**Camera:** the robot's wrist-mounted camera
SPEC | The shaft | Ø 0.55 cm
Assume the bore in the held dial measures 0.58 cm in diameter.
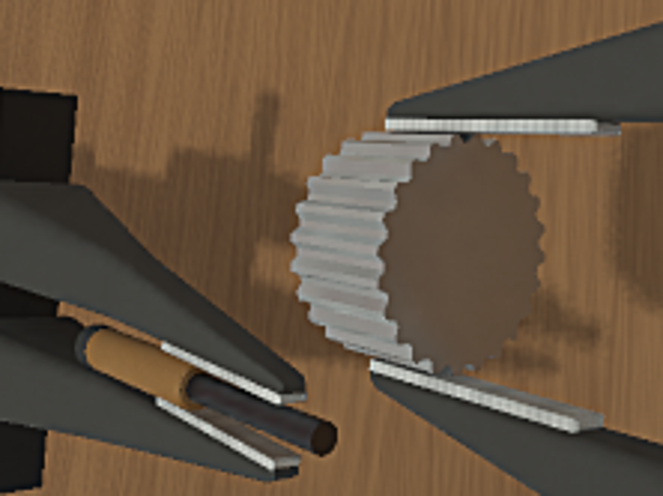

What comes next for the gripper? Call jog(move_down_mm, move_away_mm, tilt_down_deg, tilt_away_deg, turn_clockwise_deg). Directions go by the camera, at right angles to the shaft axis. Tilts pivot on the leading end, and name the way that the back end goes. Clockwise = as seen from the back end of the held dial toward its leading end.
jog(31.9, -0.4, 0, 0, 0)
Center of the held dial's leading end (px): x=378, y=241
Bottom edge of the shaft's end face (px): x=320, y=456
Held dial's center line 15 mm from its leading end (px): x=444, y=250
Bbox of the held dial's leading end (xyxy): [297, 139, 449, 342]
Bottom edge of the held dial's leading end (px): x=352, y=340
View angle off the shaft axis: 42°
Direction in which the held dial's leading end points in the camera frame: [-0.63, -0.02, 0.77]
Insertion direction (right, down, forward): [-0.63, -0.02, 0.77]
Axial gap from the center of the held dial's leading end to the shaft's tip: 0.2 mm
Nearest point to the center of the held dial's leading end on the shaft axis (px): x=325, y=439
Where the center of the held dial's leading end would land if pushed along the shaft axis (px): x=377, y=240
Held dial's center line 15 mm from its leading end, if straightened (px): x=444, y=250
